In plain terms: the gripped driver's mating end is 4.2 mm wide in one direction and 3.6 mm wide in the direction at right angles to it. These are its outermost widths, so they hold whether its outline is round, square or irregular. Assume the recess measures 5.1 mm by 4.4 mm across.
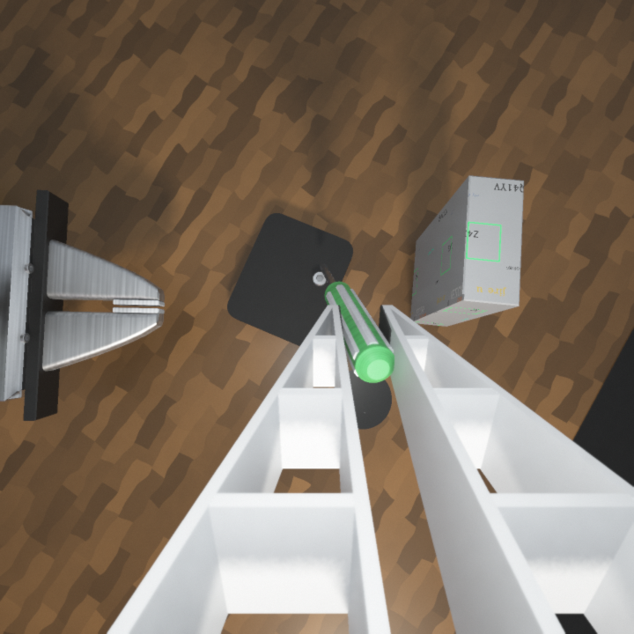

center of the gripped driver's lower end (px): (323, 266)
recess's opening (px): (319, 278)
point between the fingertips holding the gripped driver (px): (359, 319)
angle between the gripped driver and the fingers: 7.8°
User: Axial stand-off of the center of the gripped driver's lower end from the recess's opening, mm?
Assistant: Can't tell exactly when looking along the axis: roughly 0 to 22 mm. A look from the side would settle it.
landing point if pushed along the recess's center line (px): (322, 270)
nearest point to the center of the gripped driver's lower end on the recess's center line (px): (319, 274)
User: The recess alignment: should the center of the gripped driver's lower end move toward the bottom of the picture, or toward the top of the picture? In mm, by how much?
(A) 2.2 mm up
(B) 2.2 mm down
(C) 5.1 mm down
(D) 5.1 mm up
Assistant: C
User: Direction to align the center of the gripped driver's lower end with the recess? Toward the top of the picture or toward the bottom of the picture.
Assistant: down
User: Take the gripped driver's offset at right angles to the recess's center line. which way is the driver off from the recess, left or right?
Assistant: right
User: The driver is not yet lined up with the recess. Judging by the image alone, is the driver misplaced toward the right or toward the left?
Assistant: Toward the right
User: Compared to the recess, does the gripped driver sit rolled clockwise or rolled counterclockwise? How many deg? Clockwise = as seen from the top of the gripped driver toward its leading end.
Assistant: Hard to tell from this view: somewhere between 11.0° counterclockwise and 47.0° counterclockwise. I'd look again from closer, or from another side.
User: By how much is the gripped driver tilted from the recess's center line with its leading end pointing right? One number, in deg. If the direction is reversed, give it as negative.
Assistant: -7.5
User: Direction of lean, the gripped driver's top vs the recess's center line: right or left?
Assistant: right
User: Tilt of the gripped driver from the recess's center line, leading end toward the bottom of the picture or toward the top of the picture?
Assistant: up
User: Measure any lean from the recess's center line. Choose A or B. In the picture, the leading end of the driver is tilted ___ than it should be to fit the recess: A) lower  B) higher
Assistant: B
